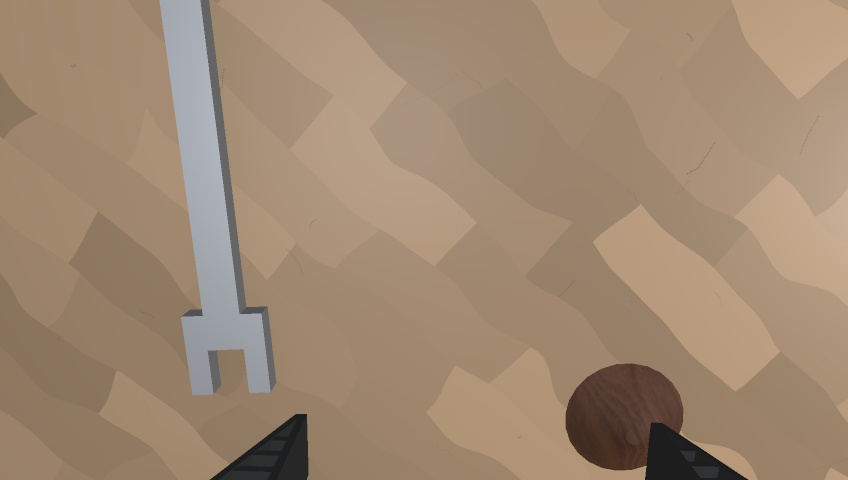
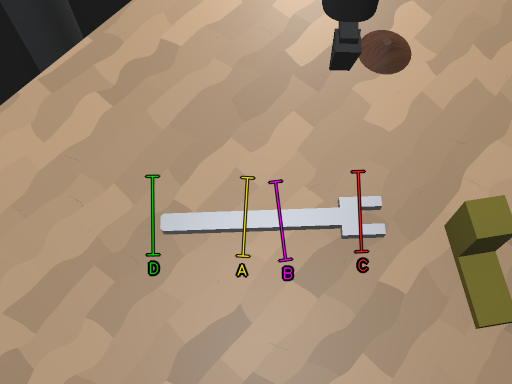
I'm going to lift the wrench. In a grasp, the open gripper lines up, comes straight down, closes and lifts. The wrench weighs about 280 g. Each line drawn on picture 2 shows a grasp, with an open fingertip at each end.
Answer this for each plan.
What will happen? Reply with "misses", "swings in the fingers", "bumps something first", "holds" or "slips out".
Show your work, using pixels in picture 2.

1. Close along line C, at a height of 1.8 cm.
Open fingertips: [361, 251] and [358, 171]
Way in: clear.
Between the pads: nothing. They close 0.8 cm short of it.
Answer: misses
